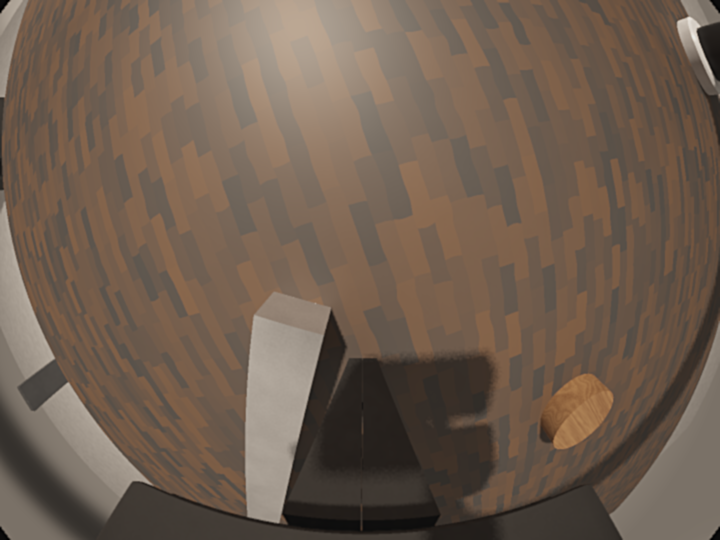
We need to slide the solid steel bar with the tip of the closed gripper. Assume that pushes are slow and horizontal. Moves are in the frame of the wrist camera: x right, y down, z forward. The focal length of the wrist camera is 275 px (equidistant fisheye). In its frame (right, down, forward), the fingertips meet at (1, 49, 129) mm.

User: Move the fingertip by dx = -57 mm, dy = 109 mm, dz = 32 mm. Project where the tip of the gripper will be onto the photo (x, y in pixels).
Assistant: (286, 479)

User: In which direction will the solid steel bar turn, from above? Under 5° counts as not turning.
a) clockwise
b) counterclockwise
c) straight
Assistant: c

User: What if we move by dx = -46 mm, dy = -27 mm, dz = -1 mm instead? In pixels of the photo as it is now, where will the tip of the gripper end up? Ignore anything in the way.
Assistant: (267, 315)

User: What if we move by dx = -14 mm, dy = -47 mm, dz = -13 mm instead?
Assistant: (330, 274)

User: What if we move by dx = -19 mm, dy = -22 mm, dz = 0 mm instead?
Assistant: (322, 325)
